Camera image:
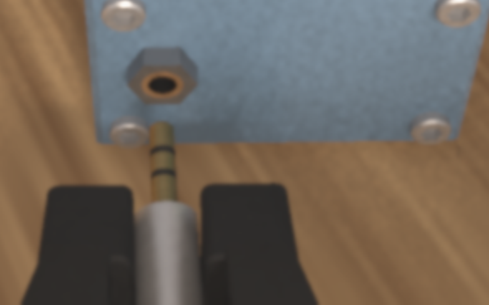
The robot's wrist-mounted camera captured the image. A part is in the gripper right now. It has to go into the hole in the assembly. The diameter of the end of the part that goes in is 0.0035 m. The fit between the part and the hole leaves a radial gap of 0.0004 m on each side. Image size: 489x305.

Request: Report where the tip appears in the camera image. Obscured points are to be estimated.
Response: (161, 125)
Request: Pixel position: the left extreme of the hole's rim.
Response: (147, 85)
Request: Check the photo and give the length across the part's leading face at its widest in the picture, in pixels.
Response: 17
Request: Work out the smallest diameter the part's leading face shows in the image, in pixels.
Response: 10
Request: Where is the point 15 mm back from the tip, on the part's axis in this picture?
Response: (165, 225)
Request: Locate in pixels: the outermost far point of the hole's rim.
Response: (162, 94)
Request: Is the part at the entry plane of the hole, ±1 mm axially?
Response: No
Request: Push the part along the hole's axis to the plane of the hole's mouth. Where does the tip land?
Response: (160, 84)
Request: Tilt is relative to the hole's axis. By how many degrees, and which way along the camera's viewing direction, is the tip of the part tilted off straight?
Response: 2° toward the camera
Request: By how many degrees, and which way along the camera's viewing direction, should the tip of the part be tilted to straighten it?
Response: 2° away from the camera
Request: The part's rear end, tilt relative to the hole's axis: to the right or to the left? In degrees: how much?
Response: 2° right
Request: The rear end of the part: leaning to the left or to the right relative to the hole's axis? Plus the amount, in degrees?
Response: 2° right
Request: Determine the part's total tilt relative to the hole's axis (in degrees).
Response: 3
